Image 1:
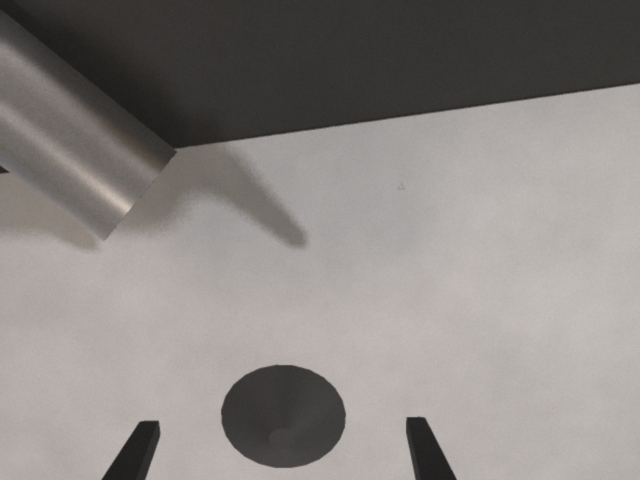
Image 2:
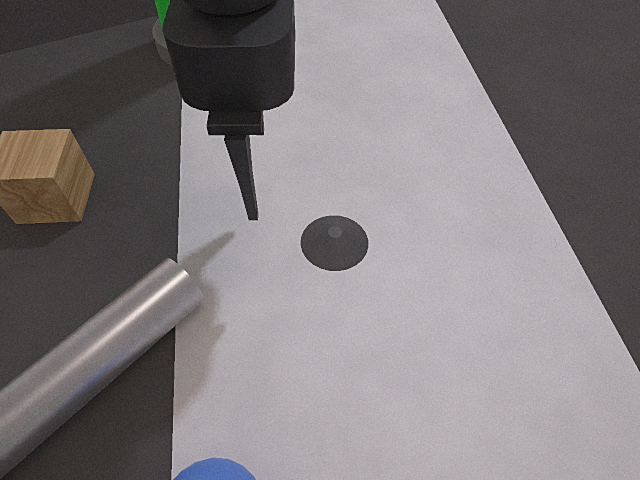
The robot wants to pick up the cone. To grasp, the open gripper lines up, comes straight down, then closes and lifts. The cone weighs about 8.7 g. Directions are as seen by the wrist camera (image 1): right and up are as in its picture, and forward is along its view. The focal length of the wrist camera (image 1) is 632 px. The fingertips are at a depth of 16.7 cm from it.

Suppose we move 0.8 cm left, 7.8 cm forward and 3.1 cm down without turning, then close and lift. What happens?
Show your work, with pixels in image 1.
Open fingertips: (191, 448) and (359, 445)
Their height above the table: 0.6 cm
Way in: clear.
The fingers overlap it by 0.5 cm from their tips.
They meet a corner or a slope.
That's too steep for friction to hold.
Answer: It slips out of the fingers as they lift.

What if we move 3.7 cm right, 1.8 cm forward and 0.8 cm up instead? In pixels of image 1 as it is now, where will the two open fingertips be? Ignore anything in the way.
(300, 381) and (523, 378)

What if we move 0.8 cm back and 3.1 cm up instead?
(152, 313) and (410, 310)
